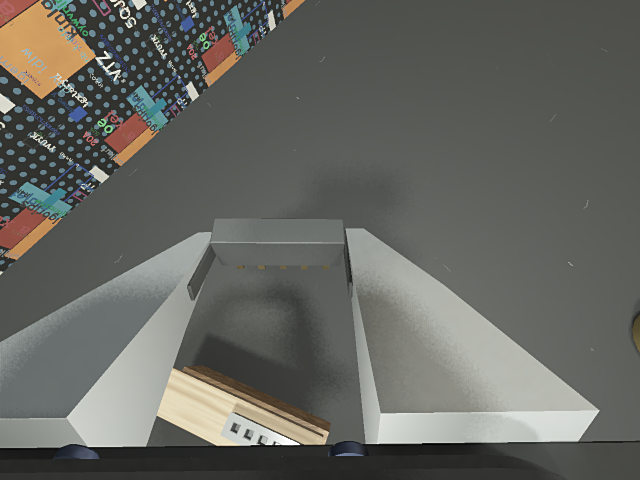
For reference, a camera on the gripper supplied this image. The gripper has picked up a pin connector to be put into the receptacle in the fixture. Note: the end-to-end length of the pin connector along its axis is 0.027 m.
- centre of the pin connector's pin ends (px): (283, 266)
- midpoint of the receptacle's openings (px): (262, 440)
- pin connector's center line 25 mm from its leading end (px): (278, 232)
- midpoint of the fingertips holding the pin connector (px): (281, 235)
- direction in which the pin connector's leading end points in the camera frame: [-0.03, 0.50, 0.86]
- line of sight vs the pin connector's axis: 25 degrees
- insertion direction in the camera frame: [0.03, 0.48, 0.88]
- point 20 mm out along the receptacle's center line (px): (254, 444)
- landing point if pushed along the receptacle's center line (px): (300, 321)
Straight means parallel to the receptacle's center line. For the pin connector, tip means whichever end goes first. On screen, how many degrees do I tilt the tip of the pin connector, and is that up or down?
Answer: 2°, up
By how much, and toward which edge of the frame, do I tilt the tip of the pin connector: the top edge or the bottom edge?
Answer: 2° toward the top edge
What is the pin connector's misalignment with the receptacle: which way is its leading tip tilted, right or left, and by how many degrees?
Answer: Left, 4 degrees
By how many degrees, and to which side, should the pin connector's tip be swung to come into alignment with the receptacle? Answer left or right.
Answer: 4 degrees, right
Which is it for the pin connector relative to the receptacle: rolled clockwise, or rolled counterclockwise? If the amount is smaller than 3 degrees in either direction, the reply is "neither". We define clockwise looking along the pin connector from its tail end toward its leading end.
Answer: counterclockwise
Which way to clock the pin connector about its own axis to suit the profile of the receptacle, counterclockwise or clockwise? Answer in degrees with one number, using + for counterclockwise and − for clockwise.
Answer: -22
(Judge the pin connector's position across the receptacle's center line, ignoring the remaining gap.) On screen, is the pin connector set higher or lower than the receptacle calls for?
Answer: higher
